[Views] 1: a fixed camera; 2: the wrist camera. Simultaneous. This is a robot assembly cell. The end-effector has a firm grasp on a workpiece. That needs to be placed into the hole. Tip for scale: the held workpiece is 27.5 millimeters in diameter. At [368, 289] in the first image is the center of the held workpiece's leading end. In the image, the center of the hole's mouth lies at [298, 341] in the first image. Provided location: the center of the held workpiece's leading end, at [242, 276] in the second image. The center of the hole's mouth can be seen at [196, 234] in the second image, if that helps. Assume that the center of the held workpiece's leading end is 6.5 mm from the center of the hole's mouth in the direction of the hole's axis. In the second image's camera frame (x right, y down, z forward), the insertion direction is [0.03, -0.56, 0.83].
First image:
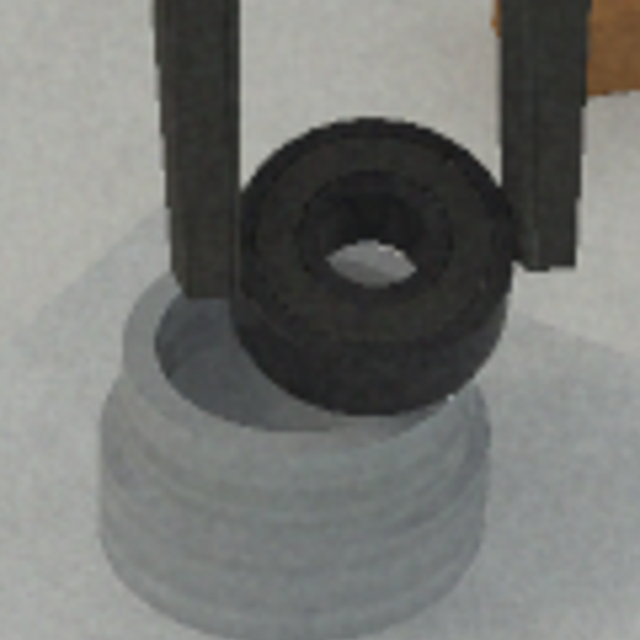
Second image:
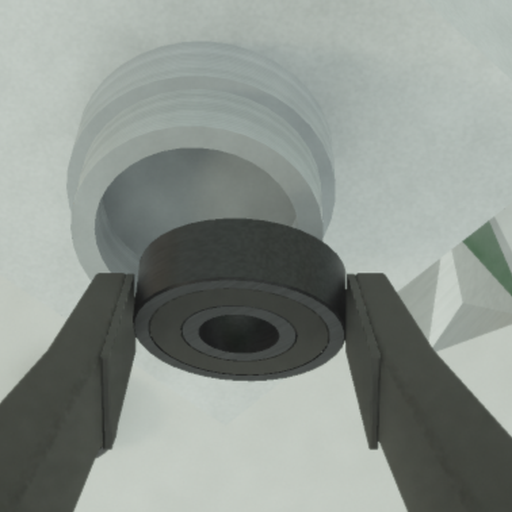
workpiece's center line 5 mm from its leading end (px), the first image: [372, 260]
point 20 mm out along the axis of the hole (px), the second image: [187, 330]
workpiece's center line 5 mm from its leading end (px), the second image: [240, 308]
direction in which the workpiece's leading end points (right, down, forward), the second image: [0.05, -0.82, 0.57]
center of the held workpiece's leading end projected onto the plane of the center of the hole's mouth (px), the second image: [243, 247]
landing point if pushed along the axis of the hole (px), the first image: [366, 346]
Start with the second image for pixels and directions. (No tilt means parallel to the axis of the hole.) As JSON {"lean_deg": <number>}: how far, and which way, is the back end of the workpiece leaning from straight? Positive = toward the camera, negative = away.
{"lean_deg": -21}
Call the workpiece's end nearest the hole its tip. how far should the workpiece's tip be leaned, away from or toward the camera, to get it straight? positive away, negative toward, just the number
+21°
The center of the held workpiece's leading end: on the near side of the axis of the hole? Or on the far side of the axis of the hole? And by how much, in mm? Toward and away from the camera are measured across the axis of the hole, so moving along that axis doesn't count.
2 mm to the far side
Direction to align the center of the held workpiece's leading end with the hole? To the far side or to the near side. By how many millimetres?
2 mm to the near side
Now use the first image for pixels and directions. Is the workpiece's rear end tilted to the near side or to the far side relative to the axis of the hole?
near side
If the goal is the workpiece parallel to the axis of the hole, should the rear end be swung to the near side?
no
